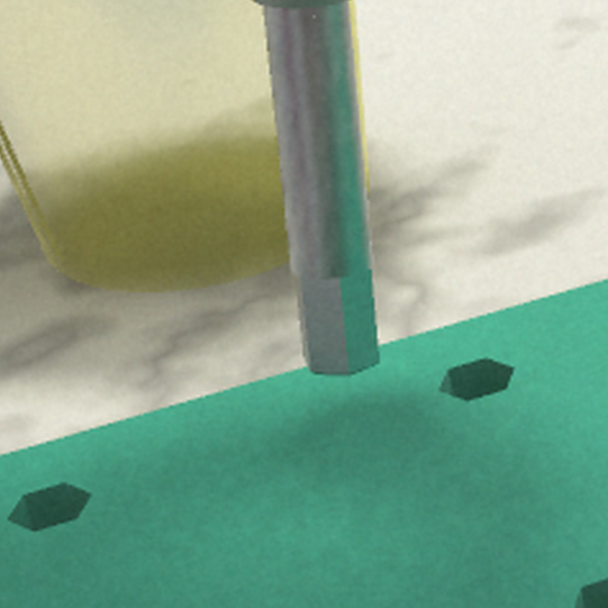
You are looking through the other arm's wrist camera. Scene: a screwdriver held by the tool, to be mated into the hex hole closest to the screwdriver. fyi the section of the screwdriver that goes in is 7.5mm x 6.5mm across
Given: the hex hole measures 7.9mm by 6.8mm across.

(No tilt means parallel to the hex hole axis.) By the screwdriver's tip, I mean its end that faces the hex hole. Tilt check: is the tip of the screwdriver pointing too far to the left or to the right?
left
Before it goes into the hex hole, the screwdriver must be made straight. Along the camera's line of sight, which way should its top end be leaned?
Toward the camera
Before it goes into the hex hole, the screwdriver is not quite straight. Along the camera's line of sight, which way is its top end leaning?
Away from the camera
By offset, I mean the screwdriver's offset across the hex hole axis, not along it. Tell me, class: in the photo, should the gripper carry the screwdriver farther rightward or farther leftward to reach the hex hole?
It should carry it farther rightward.
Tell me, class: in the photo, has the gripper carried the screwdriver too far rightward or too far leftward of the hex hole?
It has carried it too far leftward.
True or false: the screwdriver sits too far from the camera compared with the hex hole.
False
